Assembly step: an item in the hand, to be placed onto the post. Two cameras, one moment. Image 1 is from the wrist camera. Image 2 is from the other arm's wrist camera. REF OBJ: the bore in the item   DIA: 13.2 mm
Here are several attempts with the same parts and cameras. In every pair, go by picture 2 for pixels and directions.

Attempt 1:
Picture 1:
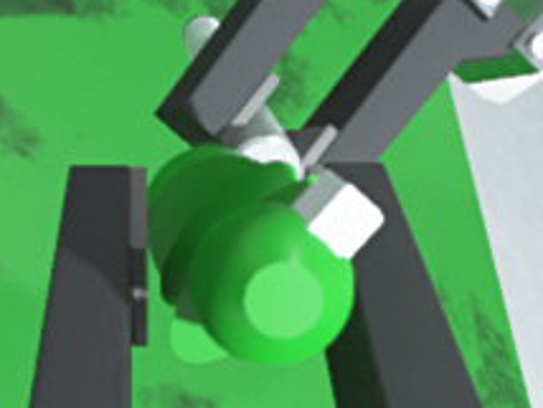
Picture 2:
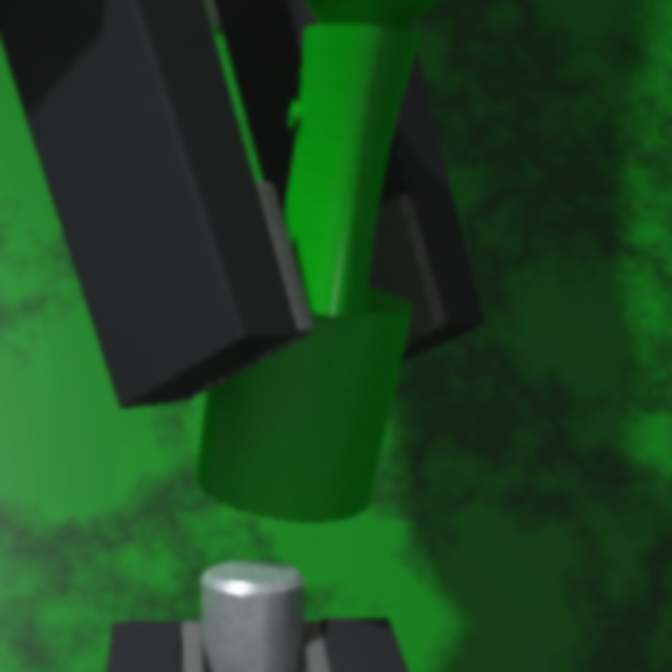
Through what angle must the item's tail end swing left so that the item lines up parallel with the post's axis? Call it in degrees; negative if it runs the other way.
8
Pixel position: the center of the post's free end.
x=253, y=571
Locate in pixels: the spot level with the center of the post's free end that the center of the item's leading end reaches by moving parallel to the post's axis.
x=280, y=551

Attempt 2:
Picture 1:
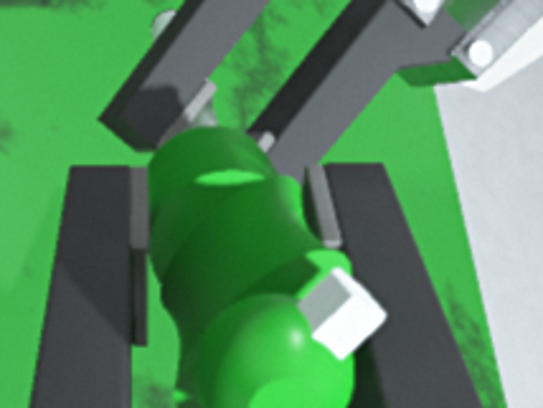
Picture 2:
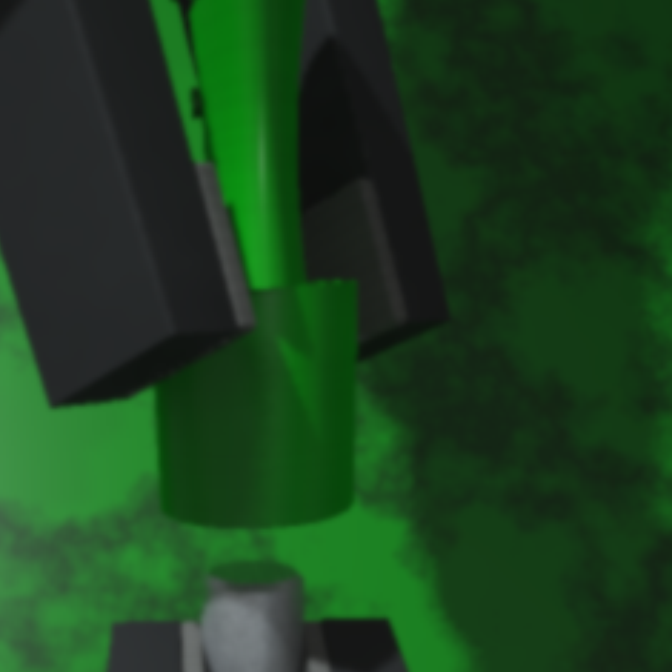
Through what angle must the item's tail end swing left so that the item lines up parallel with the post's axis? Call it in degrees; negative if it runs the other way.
-2
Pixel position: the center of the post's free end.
x=253, y=571
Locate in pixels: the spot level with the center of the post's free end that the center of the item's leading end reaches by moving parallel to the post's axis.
x=254, y=575

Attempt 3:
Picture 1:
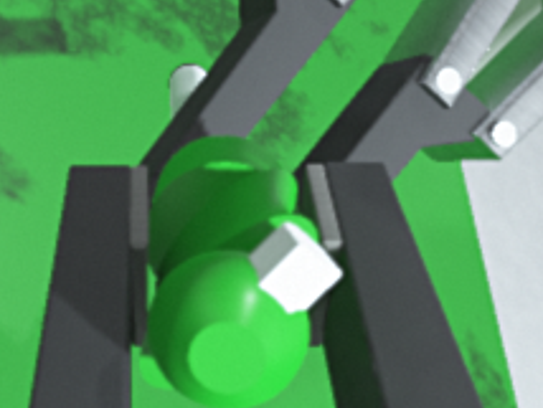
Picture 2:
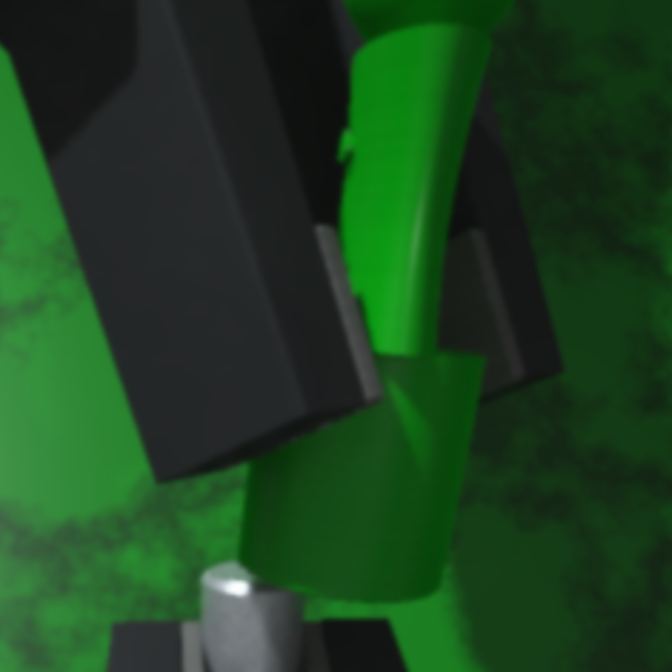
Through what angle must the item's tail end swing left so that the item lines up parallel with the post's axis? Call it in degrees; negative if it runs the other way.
6
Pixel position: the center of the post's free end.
x=253, y=571
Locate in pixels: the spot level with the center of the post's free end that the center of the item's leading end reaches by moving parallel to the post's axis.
x=335, y=593

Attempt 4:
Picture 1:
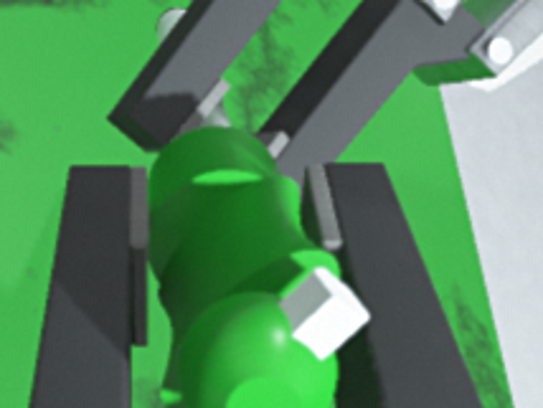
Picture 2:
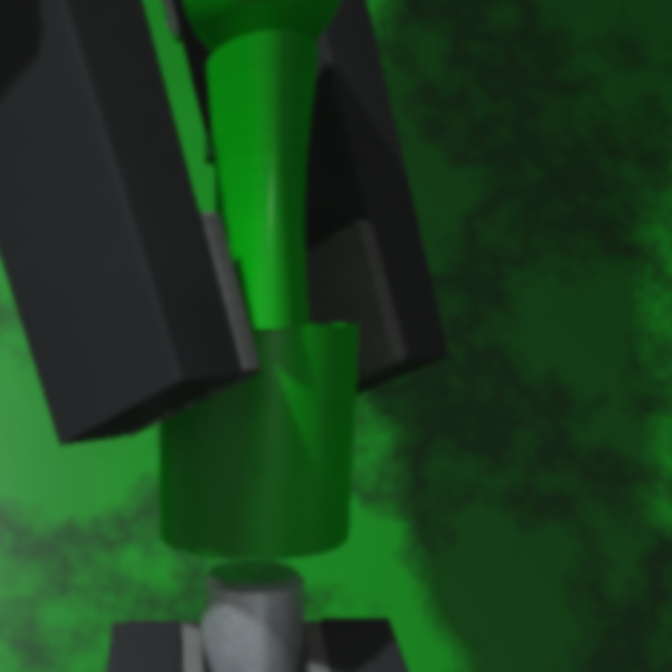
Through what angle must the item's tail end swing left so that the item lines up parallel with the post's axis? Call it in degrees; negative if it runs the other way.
0
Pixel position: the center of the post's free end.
x=253, y=571
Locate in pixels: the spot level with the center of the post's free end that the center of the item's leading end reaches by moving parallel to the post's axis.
x=253, y=571

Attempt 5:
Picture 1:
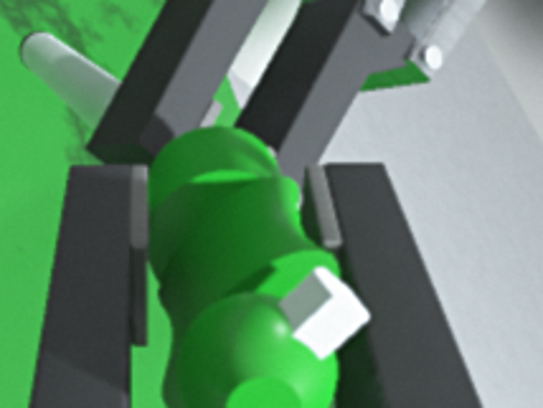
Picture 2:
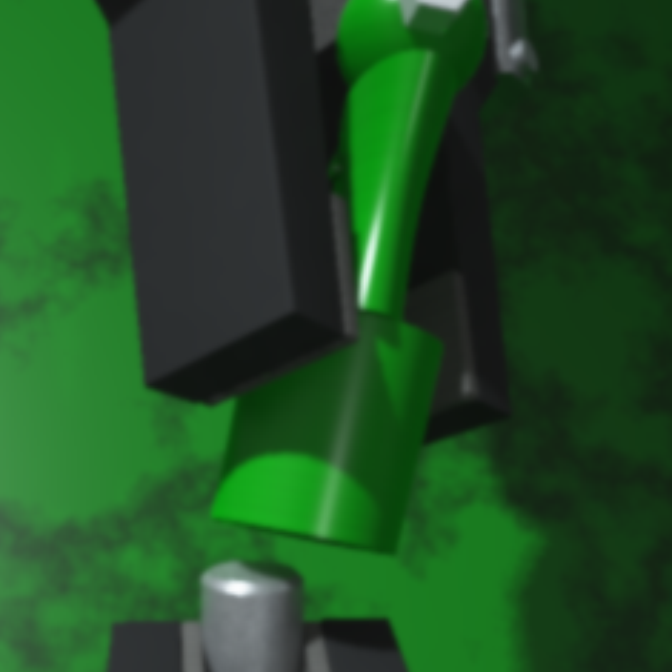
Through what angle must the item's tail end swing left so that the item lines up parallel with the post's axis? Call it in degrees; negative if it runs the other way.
11
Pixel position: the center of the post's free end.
x=253, y=571
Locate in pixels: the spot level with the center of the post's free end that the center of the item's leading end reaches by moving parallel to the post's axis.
x=301, y=570

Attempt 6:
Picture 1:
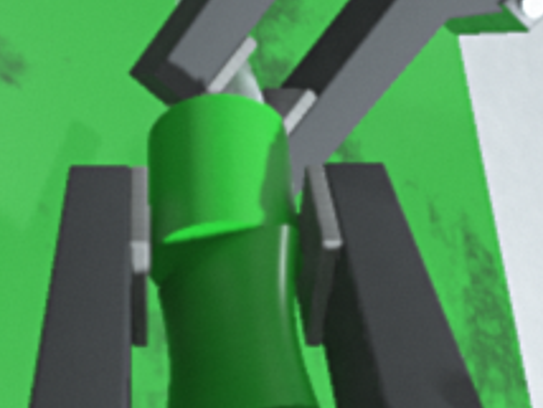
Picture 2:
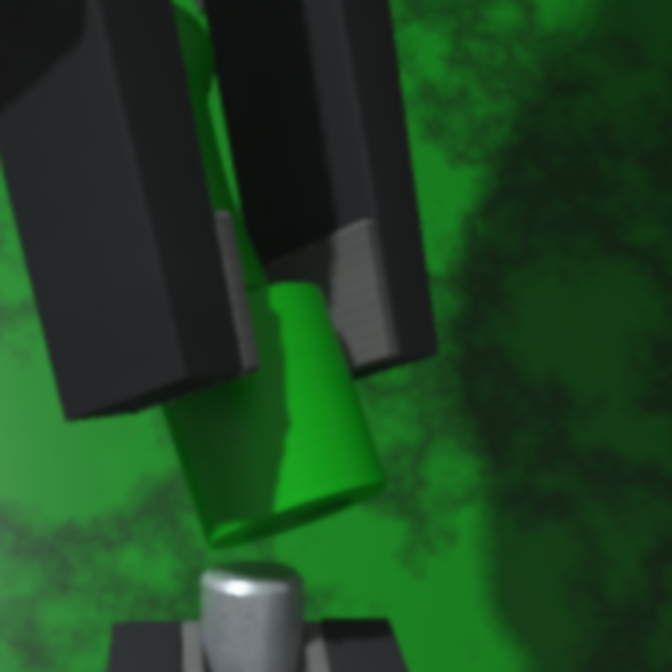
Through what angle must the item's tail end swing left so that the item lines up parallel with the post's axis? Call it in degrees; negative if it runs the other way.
-20
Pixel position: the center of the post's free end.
x=253, y=571
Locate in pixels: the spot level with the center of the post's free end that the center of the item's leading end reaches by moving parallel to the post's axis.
x=295, y=569
